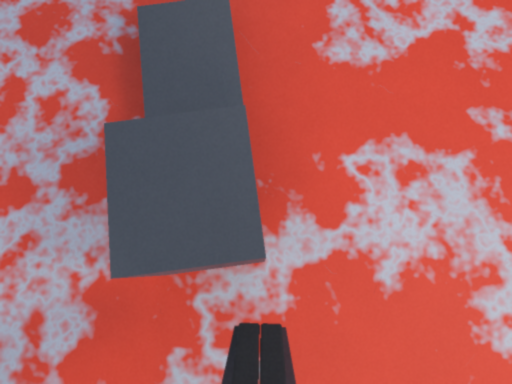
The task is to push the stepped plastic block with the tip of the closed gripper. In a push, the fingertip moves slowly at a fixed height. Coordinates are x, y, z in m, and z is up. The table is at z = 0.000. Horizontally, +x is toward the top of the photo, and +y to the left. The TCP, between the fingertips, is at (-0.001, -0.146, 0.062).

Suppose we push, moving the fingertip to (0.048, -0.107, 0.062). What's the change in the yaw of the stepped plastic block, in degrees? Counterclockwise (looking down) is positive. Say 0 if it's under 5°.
-14

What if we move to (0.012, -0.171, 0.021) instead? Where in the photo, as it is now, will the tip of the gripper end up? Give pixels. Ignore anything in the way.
(313, 295)

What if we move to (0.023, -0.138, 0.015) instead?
(244, 272)

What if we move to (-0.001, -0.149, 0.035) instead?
(267, 330)

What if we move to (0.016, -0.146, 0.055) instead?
(259, 291)

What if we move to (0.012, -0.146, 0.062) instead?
(259, 304)

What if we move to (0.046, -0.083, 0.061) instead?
(95, 211)
